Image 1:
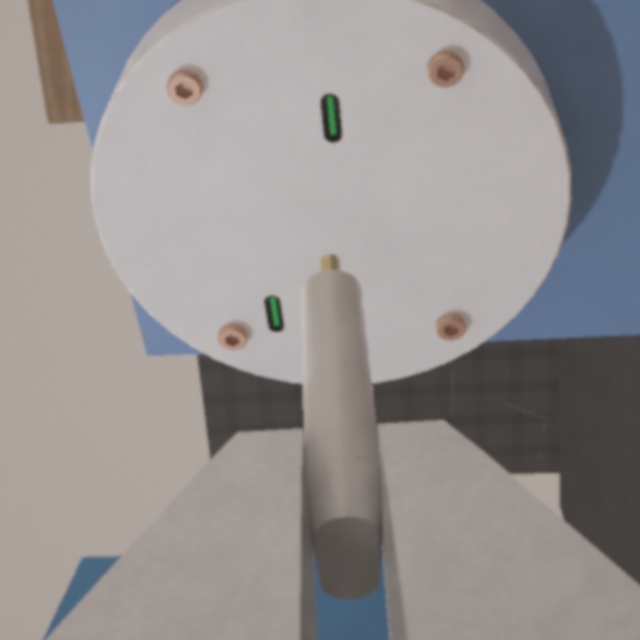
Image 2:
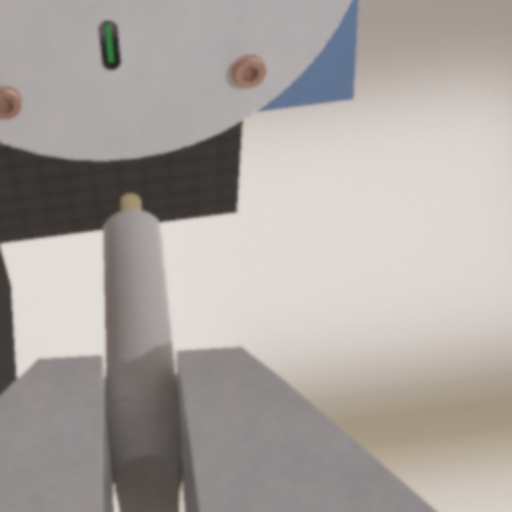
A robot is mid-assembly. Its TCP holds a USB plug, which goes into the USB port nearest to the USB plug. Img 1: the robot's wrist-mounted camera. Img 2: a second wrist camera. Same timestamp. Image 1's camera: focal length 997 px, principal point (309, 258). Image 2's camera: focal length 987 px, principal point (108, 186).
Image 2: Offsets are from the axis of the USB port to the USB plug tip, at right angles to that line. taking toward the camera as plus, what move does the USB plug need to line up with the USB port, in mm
+2 mm
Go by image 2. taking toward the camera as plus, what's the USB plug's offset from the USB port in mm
-2 mm
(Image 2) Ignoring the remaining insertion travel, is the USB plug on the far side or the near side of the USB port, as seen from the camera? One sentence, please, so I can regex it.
It is on the far side.
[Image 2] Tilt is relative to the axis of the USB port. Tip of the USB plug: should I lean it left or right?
Left.
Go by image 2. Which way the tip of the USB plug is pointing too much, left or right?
It points too much to the right.
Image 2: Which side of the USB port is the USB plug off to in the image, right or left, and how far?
Left, 1 mm
